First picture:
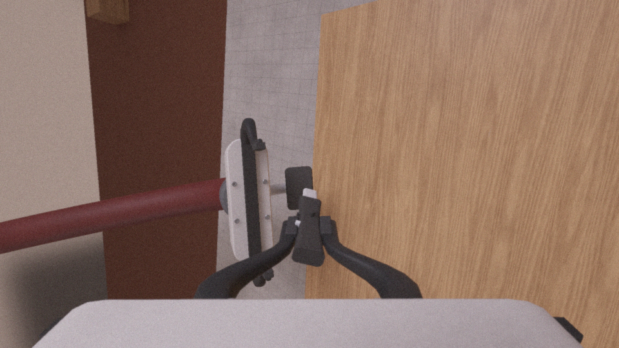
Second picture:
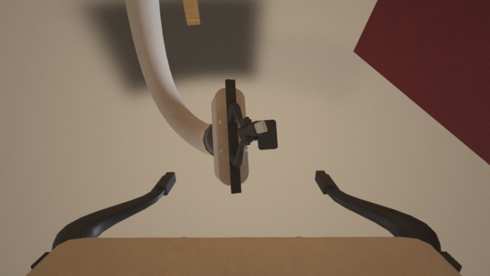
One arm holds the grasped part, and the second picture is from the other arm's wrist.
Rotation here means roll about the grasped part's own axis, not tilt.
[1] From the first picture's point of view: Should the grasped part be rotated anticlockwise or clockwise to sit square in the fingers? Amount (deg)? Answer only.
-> 16° anticlockwise
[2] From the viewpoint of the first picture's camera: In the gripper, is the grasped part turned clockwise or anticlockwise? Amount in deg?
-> 16° clockwise
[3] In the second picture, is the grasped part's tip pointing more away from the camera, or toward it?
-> toward
